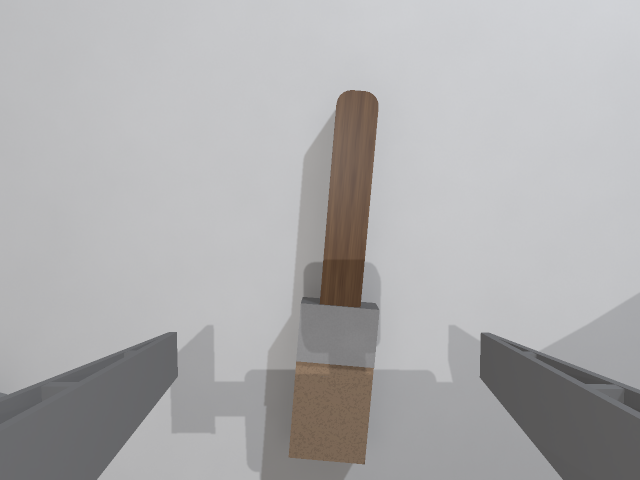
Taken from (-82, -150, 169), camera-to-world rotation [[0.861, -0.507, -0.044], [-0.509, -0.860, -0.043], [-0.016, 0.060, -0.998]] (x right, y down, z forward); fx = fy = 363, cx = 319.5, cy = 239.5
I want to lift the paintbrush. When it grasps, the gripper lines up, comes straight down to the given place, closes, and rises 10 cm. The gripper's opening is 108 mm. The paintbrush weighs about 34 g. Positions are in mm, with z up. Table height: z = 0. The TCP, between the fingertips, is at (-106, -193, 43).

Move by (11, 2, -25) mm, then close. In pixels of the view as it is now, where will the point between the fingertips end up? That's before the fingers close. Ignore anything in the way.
(348, 315)

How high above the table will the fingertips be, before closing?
18 mm

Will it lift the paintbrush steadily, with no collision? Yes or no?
No

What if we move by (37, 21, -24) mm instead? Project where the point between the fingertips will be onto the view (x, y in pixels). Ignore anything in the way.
(377, 246)

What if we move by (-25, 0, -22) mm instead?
(276, 364)

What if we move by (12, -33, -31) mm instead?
(389, 378)
